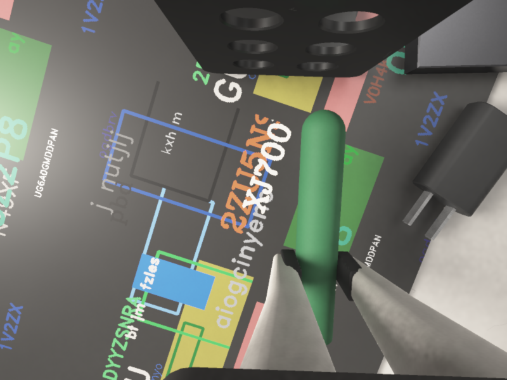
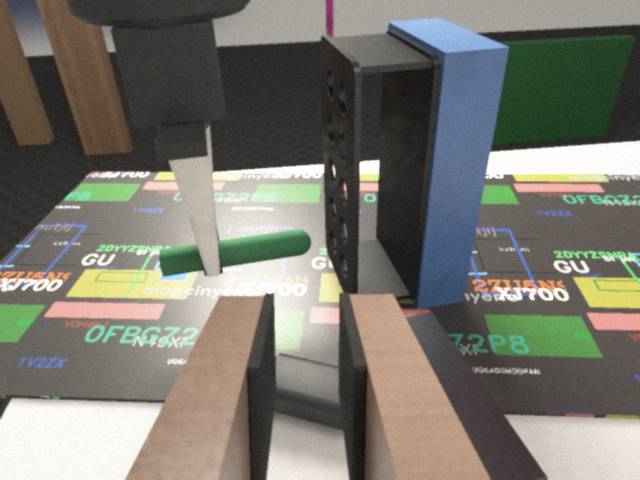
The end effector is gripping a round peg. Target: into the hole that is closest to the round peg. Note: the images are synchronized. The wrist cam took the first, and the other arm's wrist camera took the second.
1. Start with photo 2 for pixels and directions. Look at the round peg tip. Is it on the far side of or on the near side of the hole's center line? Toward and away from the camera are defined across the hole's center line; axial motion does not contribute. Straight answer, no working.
far side
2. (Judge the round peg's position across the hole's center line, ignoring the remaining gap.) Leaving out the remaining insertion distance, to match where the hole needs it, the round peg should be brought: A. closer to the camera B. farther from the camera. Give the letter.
A
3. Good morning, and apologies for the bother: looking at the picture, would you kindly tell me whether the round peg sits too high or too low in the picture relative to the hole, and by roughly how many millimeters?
Too low, by 2.8 mm
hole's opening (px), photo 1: (330, 49)
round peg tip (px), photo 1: (324, 110)
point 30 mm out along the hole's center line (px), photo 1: (324, 142)
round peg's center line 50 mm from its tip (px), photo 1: (316, 251)
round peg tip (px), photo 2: (310, 240)
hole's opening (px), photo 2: (342, 230)
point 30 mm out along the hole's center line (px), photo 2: (291, 238)
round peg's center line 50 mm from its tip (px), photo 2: (221, 254)
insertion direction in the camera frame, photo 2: [0.97, -0.15, 0.17]
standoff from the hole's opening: 19.0 mm
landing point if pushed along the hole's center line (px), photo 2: (342, 235)
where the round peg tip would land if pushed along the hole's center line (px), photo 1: (328, 52)
